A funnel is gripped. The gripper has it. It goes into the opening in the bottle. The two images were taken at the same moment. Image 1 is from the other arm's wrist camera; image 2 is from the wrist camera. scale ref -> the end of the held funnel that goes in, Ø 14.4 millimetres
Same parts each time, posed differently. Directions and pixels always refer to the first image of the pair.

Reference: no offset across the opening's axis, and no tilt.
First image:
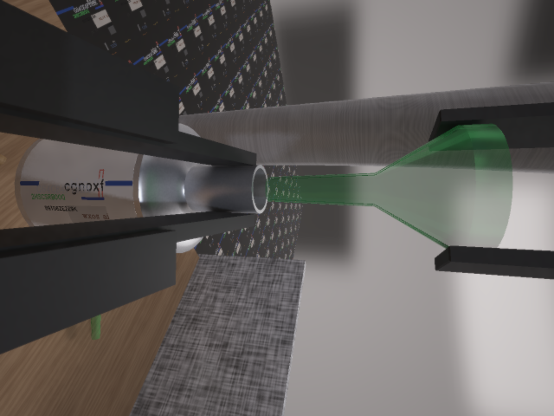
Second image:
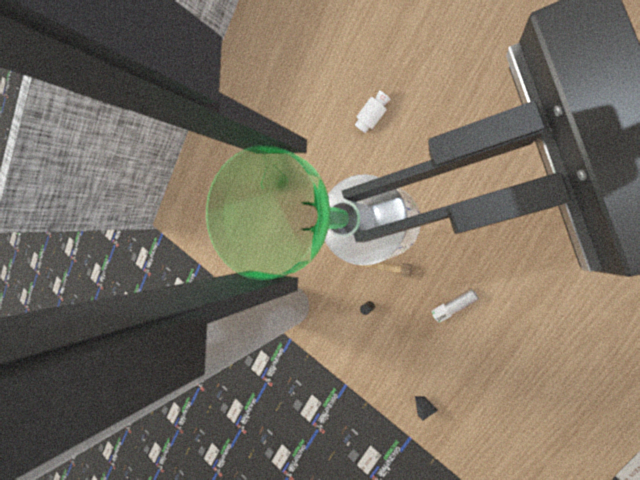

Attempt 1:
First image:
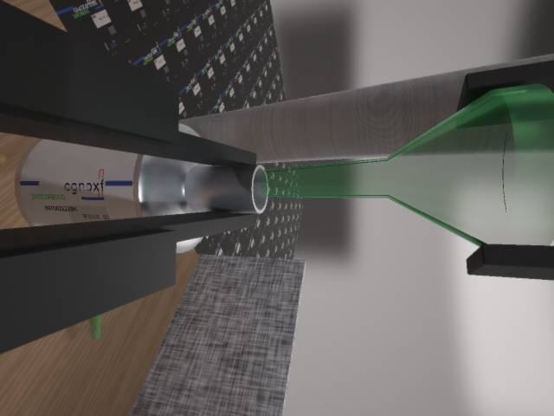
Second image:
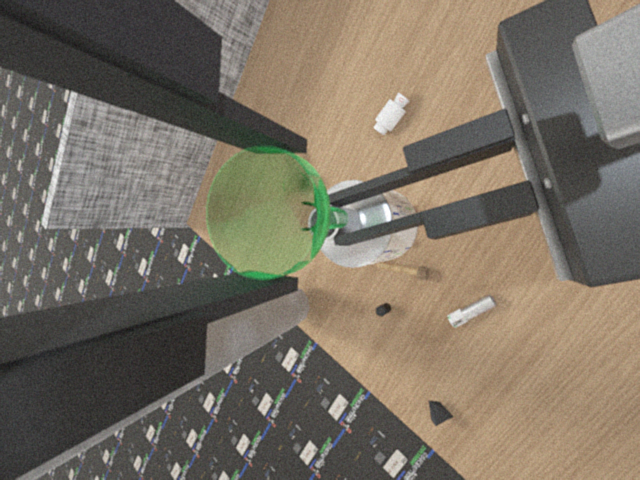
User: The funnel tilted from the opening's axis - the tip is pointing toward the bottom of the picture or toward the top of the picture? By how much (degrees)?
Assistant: down, 2°
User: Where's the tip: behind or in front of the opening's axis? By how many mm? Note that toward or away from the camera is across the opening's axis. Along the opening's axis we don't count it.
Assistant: in front, 16.2 mm
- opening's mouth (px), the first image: (260, 189)
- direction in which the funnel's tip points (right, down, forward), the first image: [-0.92, 0.02, 0.39]

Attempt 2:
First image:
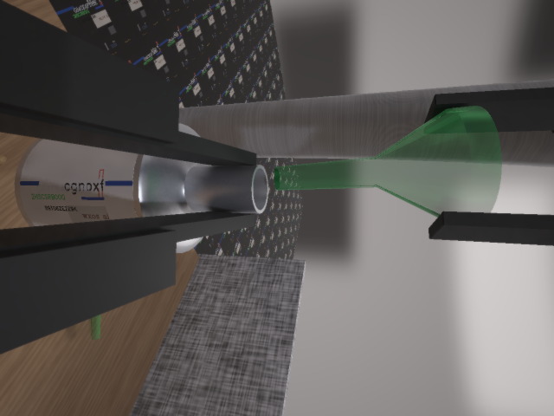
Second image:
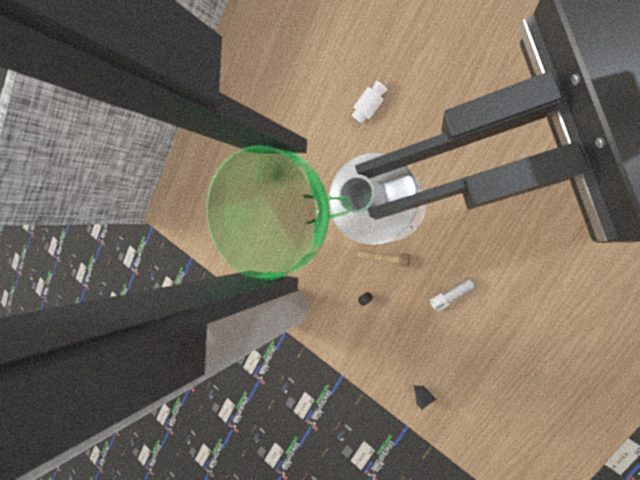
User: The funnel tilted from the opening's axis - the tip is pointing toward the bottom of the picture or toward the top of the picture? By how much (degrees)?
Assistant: down, 4°
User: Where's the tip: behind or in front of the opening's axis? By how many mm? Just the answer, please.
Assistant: behind, 8.6 mm
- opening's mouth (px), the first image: (260, 189)
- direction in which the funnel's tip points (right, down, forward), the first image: [-0.98, 0.05, 0.20]

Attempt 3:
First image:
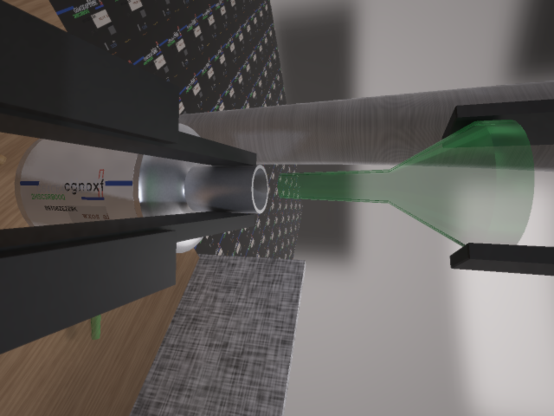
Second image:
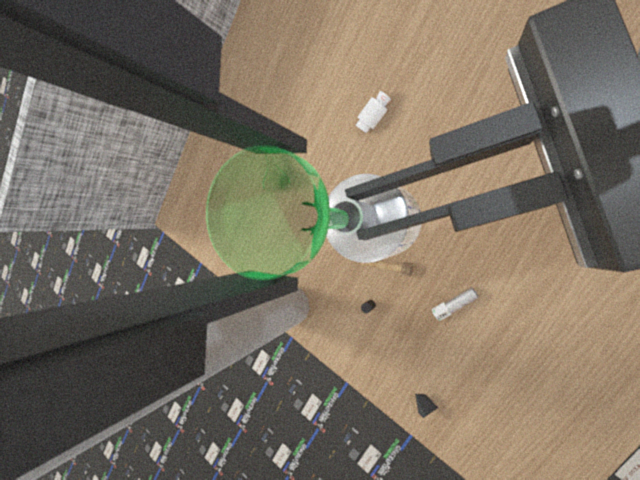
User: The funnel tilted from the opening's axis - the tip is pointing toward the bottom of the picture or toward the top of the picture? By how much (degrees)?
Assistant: 0°
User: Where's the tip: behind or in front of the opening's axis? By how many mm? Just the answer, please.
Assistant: behind, 0.5 mm
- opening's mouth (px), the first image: (260, 189)
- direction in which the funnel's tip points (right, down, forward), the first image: [-0.96, -0.02, 0.29]

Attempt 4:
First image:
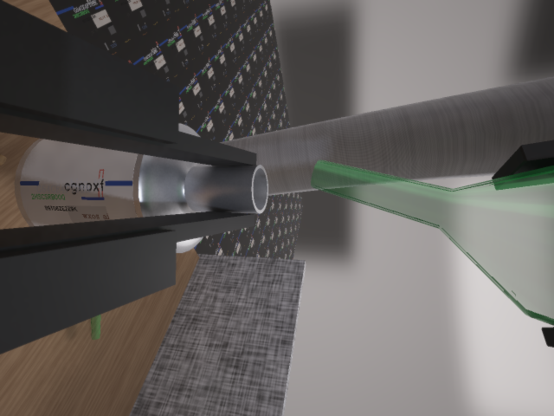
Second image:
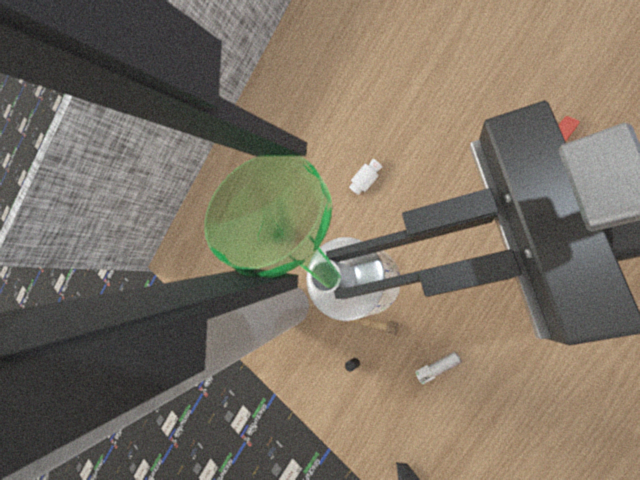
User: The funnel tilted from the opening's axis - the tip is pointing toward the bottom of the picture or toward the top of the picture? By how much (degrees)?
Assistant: up, 15°
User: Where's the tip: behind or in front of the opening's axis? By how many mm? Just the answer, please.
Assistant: in front, 14.9 mm
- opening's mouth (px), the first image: (260, 189)
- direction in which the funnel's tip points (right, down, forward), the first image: [-0.89, -0.29, 0.36]

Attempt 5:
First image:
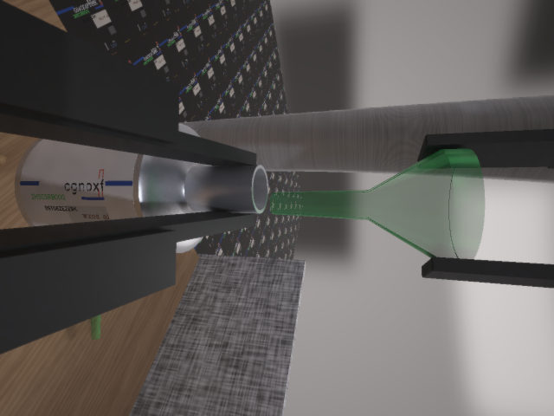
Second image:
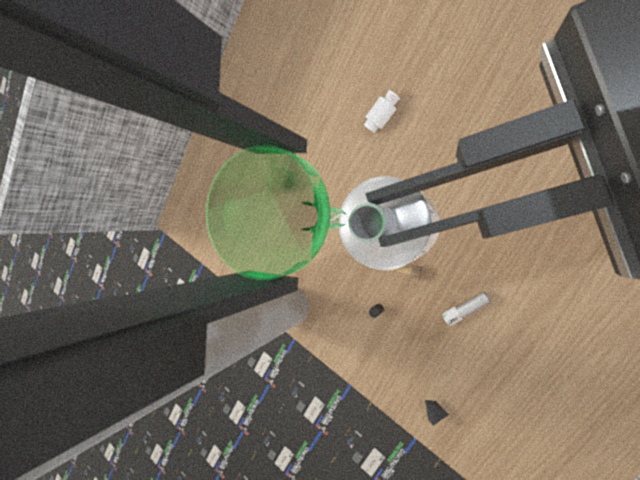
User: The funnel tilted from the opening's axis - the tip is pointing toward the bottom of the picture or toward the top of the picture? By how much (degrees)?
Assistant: 0°
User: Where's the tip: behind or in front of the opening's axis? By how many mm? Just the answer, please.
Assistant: behind, 14.8 mm
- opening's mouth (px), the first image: (260, 189)
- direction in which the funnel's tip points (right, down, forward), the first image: [-0.96, -0.02, 0.29]
